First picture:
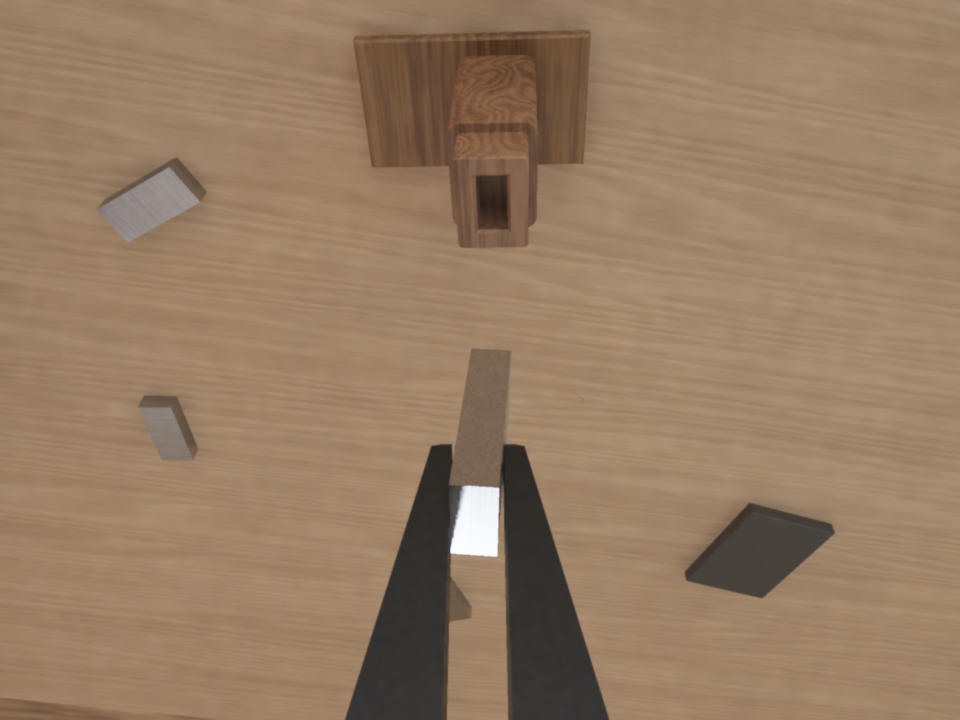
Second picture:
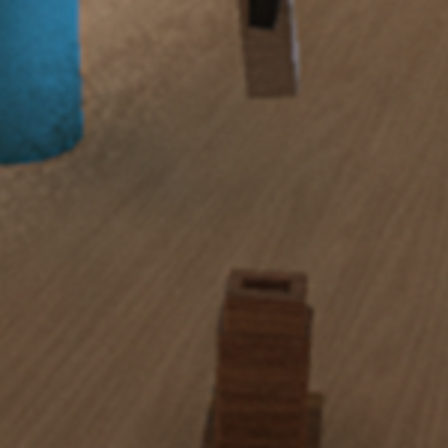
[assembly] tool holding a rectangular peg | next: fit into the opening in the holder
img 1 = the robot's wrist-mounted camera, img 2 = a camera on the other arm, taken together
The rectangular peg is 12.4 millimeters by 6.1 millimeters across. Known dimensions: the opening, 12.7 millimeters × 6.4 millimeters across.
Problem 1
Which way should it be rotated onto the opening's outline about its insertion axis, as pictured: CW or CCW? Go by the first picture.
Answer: CCW
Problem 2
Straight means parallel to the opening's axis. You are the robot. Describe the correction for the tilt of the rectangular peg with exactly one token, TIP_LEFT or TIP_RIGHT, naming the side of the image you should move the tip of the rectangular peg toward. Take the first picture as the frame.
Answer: TIP_LEFT
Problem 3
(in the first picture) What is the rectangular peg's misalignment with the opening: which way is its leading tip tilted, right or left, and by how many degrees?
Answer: Right, 3 degrees
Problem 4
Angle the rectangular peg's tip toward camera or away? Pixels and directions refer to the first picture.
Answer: toward
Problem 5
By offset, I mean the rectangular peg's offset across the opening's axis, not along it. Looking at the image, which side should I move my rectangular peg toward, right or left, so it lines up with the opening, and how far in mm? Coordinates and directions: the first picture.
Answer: Left, 1.2 mm
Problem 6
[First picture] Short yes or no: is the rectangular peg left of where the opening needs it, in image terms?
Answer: No
